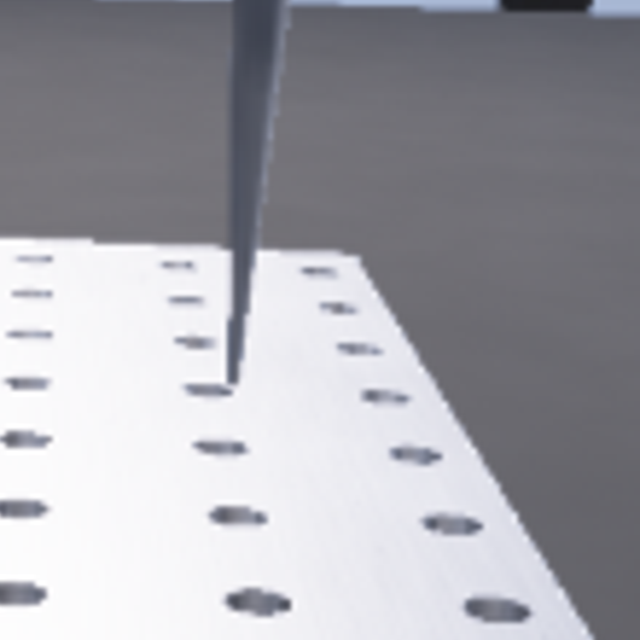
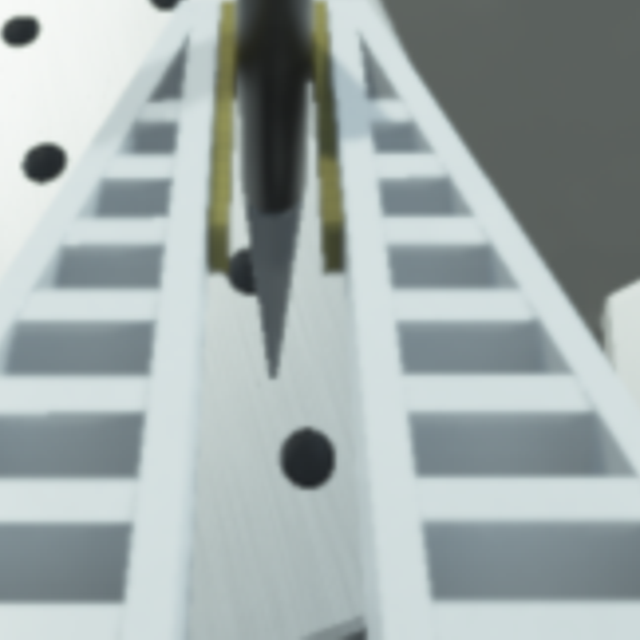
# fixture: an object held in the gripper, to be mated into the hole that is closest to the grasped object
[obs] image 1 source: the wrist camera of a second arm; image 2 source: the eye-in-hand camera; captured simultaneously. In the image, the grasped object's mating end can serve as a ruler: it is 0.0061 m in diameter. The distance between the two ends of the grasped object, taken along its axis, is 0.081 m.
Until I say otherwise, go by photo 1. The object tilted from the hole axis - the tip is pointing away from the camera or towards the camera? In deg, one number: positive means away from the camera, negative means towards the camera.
2
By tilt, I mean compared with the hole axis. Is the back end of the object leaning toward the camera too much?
Yes
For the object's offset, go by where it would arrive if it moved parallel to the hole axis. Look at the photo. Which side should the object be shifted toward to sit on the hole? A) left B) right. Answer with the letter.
B
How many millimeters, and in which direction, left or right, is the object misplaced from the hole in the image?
4.2 mm, left
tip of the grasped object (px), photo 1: (233, 384)
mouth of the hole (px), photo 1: (257, 601)
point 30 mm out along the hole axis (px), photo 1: (280, 323)
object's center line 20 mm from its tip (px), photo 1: (247, 186)
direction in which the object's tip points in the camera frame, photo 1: [-0.05, 0.89, 0.45]
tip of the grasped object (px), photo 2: (273, 374)
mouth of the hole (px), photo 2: (307, 458)
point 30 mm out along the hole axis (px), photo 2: (310, 348)
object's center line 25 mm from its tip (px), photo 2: (273, 276)
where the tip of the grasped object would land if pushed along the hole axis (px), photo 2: (273, 456)
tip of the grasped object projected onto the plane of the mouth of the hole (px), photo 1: (218, 595)
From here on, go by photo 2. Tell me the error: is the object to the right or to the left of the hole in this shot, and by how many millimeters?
To the left, 4.3 millimeters
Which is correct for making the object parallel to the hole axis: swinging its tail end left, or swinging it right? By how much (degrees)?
0°
